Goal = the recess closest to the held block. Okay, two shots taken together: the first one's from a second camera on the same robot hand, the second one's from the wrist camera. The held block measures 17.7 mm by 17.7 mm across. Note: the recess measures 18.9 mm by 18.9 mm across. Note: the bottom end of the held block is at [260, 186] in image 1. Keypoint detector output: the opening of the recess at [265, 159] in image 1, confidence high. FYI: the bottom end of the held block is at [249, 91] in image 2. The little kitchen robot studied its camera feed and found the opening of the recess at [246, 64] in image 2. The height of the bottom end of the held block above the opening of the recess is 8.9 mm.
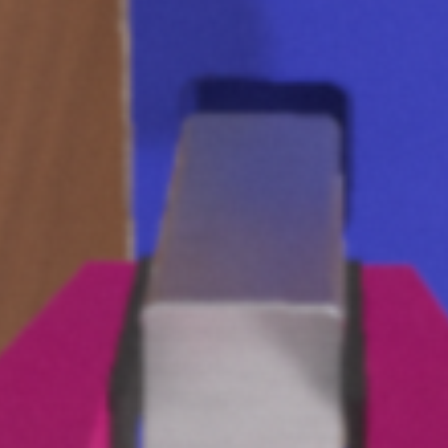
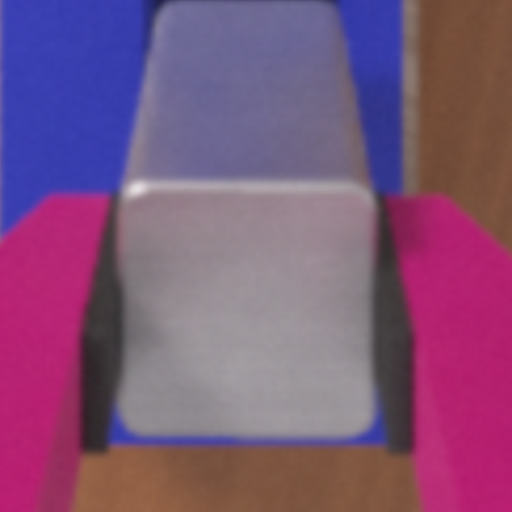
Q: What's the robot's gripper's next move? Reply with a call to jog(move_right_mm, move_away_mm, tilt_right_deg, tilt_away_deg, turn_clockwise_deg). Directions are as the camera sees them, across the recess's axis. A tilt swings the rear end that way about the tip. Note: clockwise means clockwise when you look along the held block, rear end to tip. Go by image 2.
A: jog(-0.3, 0.0, 0, 0, 0)
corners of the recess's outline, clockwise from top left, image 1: [184, 81], [347, 84], [344, 234], [186, 231]
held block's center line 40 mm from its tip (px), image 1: [246, 348]
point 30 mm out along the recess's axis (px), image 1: [256, 263]
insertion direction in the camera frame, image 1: [-0.01, -0.33, 0.94]
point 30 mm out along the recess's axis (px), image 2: [246, 169]
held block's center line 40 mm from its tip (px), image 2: [247, 257]
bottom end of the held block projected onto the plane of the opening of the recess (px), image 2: [249, 64]
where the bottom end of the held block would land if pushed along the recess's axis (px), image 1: [263, 159]
